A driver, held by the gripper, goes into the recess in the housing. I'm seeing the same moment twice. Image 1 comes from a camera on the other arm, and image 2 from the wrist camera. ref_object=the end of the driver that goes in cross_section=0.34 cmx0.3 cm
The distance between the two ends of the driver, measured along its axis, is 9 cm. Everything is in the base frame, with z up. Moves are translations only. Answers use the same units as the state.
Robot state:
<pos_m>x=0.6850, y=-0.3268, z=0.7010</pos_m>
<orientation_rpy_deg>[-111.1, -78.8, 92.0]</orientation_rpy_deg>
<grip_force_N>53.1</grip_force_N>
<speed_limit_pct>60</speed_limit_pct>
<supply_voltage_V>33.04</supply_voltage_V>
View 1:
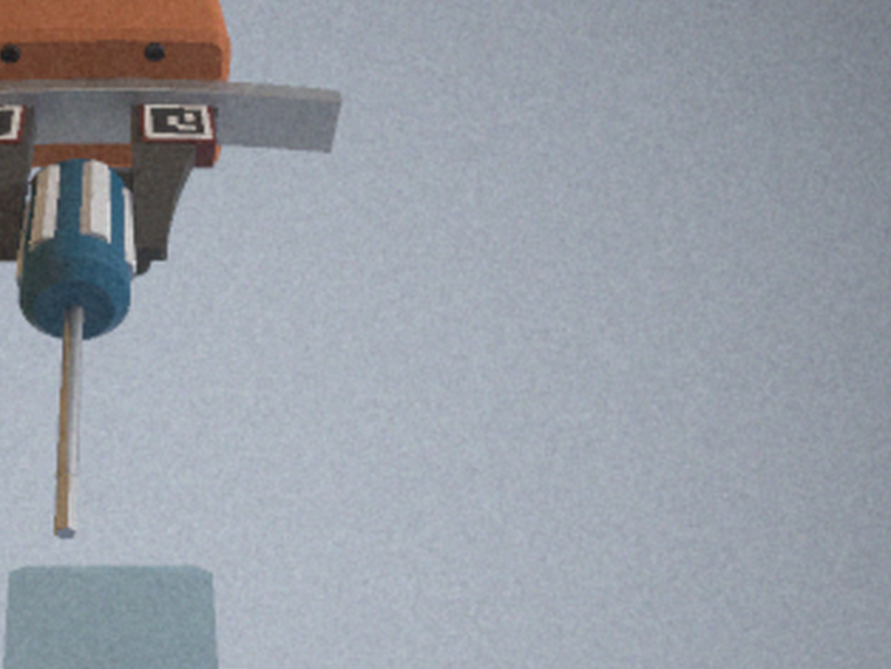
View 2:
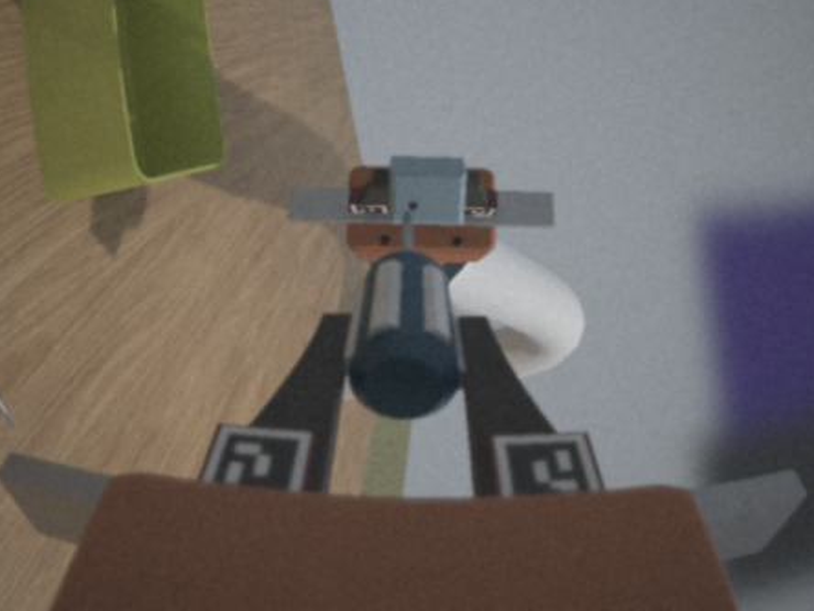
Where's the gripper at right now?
x=0.6850, y=-0.3268, z=0.7010
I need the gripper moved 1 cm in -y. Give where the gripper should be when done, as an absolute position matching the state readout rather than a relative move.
x=0.6850, y=-0.3368, z=0.7010
